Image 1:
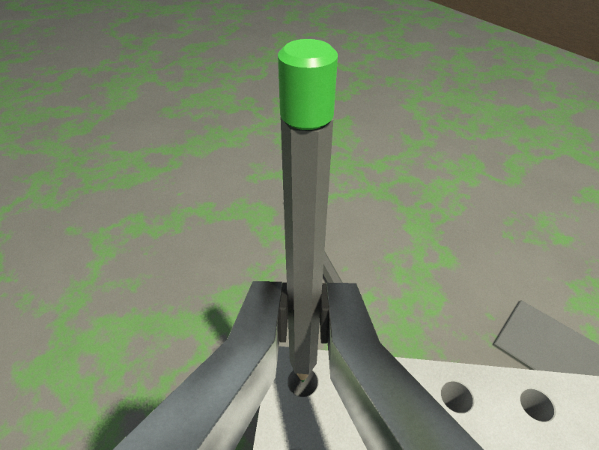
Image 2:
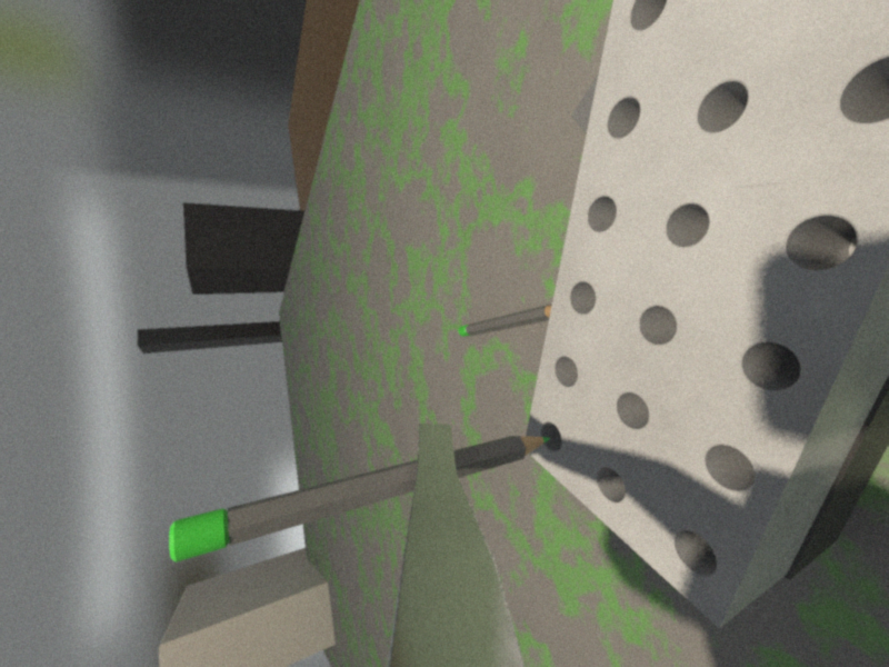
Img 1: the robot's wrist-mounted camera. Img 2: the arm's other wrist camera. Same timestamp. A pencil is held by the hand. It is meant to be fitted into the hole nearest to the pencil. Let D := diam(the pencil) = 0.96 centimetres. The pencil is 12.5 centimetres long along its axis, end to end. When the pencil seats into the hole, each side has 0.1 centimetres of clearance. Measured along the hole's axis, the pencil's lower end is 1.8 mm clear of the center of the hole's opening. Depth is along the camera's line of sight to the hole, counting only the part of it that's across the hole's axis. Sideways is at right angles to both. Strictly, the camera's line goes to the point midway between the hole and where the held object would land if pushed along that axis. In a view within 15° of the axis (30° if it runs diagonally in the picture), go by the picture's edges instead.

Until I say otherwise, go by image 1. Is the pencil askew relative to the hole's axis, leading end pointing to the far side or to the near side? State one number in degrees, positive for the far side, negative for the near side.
0
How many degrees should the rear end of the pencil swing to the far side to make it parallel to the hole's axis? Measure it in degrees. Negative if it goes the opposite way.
0
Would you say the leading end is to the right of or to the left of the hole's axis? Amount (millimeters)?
0.0 mm
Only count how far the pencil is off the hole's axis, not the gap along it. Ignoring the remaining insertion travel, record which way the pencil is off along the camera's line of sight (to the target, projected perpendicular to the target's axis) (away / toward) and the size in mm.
Toward, 0.7 mm
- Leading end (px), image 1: (302, 380)
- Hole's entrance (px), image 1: (302, 381)
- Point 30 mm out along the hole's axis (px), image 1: (303, 343)
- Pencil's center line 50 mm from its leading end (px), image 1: (303, 308)
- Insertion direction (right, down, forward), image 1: [0.00, 0.71, 0.71]
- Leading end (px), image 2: (548, 438)
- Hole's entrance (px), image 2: (550, 436)
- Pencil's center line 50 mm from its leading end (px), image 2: (437, 468)
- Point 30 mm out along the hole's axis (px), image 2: (489, 453)
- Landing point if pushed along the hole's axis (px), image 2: (551, 437)
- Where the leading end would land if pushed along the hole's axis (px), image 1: (302, 382)
